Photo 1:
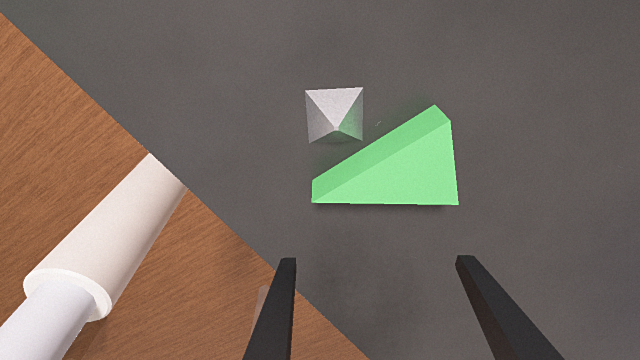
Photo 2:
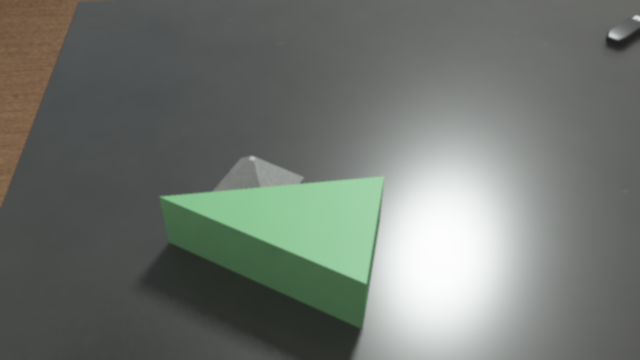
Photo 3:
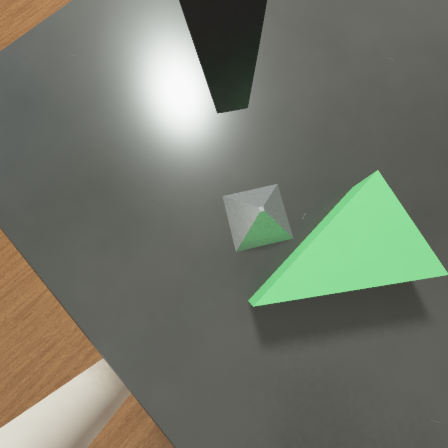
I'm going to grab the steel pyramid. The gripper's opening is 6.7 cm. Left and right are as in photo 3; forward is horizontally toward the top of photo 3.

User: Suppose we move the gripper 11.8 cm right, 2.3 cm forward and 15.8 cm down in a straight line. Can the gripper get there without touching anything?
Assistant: No.
